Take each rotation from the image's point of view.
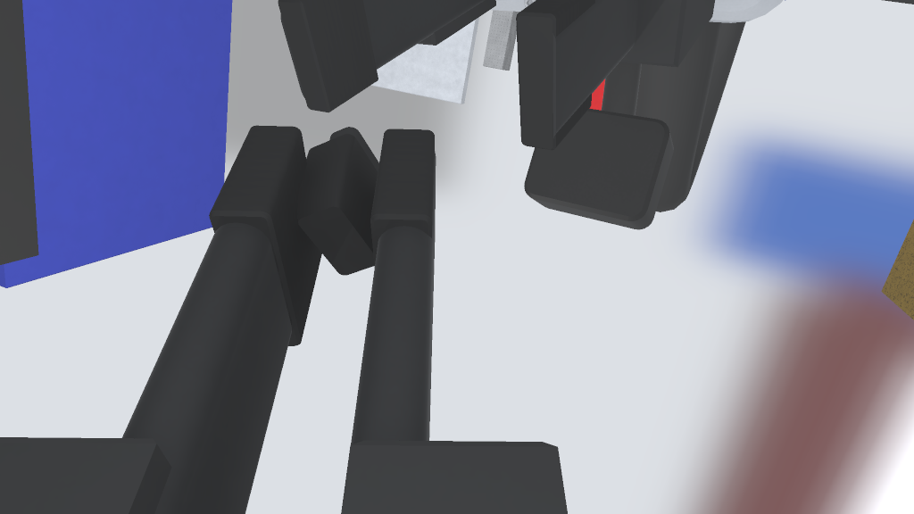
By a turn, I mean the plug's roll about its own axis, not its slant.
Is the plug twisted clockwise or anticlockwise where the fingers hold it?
Anticlockwise
